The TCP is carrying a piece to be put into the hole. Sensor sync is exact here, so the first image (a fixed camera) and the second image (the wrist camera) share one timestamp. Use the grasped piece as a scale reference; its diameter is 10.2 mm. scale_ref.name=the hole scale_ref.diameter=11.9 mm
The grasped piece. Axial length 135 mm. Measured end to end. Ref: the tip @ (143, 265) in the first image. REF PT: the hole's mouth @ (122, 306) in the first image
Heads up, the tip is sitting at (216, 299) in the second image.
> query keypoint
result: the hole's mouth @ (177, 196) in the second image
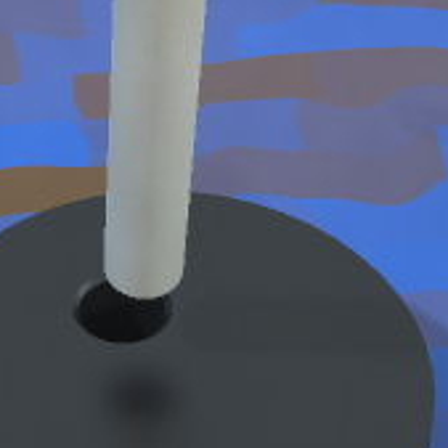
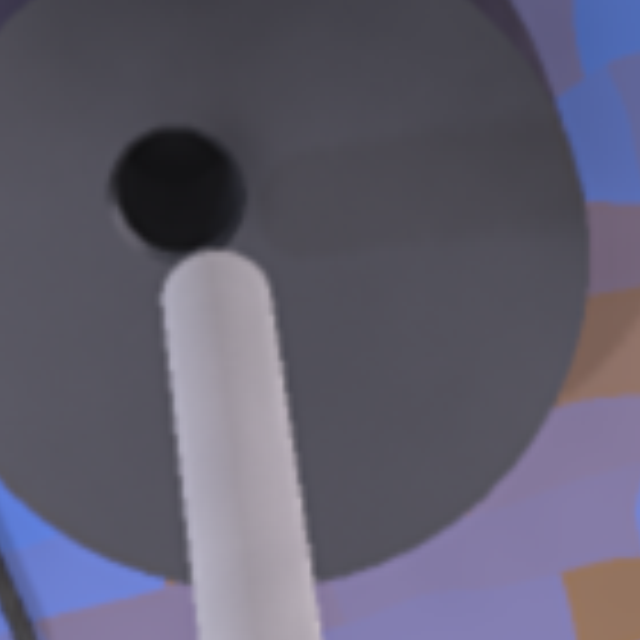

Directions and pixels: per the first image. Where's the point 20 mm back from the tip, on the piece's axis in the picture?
(149, 170)
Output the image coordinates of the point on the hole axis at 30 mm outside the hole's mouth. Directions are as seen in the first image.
(125, 140)
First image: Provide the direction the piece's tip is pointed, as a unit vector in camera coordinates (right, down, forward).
[0.02, 0.64, 0.76]
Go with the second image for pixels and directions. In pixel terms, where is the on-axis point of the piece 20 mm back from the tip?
(234, 440)
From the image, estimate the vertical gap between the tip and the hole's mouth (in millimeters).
12.4 mm
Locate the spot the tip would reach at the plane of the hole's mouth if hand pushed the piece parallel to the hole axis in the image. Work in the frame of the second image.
(211, 239)
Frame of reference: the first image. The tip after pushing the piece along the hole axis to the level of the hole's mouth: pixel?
(142, 332)
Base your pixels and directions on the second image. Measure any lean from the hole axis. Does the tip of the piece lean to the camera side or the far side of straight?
It leans to the camera side, by 9.5°.
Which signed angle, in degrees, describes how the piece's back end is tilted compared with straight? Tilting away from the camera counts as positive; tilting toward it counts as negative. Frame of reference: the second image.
+9.5°
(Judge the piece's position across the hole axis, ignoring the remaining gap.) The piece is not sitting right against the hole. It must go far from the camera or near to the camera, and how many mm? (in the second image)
Near to the camera, by 4.3 mm.
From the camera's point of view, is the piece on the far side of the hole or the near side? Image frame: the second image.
The far side
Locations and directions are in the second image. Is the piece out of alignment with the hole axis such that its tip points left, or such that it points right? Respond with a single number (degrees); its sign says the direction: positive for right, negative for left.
-1.9
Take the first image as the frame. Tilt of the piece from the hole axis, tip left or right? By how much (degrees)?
left, 1.1°
